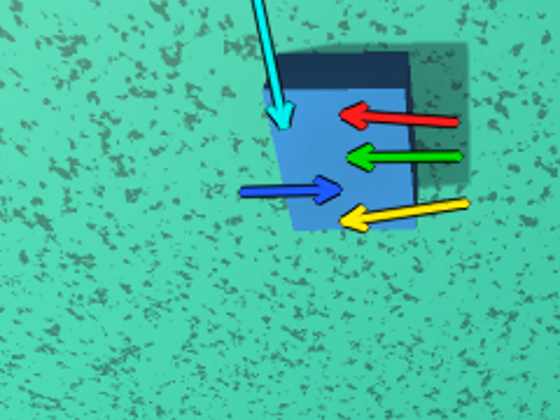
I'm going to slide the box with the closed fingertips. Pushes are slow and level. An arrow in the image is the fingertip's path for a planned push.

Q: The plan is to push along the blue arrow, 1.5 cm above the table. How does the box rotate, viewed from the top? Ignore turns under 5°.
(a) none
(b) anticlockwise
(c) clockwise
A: b
